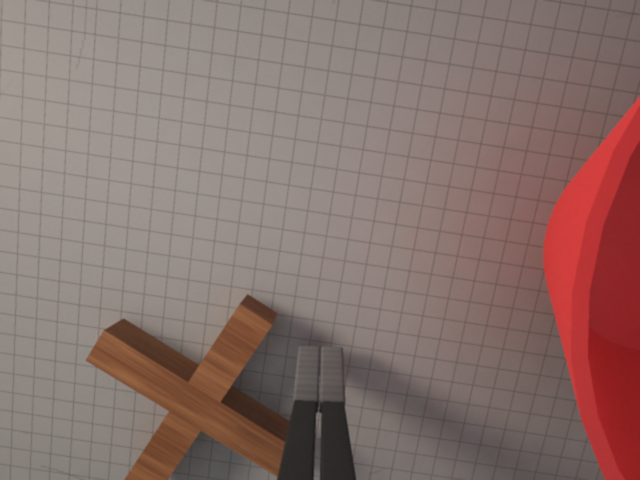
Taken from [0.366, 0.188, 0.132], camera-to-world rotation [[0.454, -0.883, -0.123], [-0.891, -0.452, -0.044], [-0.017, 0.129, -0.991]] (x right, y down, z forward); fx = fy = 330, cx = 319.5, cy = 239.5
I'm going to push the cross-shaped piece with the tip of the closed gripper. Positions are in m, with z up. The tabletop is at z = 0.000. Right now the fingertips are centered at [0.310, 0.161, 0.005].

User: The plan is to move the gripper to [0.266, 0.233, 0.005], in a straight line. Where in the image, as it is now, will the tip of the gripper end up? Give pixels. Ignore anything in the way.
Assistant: [117, 364]

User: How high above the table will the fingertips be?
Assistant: 0.005 m

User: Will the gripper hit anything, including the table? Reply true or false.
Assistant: true
